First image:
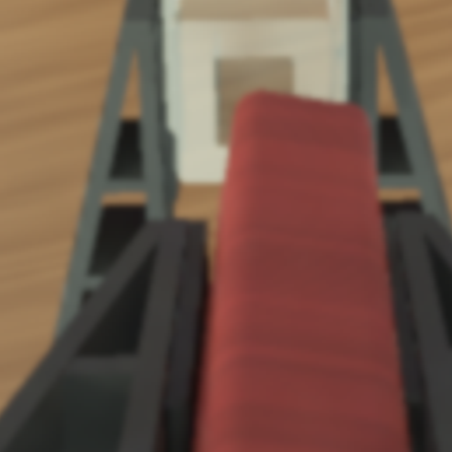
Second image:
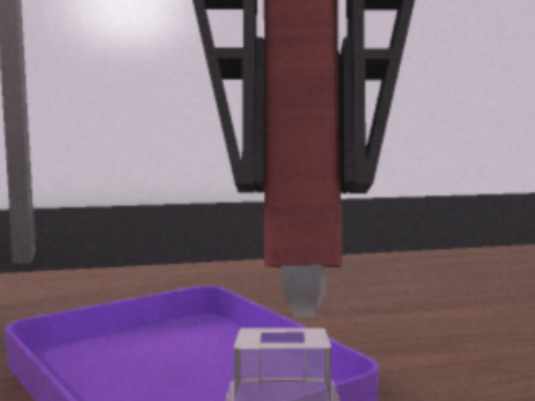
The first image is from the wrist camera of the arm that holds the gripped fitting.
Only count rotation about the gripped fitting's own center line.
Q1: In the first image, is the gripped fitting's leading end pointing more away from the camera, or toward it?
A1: Away

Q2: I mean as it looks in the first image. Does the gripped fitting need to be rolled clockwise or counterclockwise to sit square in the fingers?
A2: Counterclockwise

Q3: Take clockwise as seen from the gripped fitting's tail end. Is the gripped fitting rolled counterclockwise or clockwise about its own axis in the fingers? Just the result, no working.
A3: Clockwise

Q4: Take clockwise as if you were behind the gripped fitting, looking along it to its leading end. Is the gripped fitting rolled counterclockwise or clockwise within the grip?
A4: Clockwise
